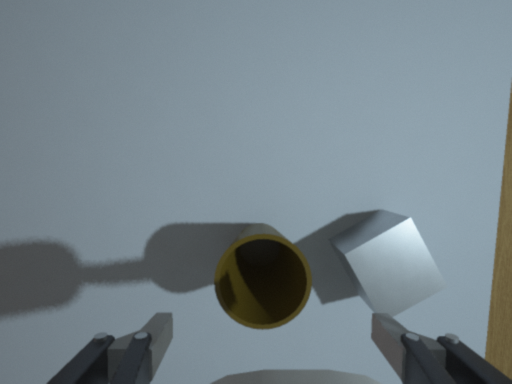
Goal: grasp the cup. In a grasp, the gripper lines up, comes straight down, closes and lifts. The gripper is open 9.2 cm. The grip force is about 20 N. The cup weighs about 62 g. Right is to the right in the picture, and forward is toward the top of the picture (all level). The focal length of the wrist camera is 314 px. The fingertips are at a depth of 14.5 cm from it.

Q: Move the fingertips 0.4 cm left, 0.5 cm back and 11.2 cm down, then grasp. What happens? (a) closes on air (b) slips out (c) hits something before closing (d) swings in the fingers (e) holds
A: e

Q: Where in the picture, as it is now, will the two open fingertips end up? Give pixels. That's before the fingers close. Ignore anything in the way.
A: [202, 264] and [314, 264]
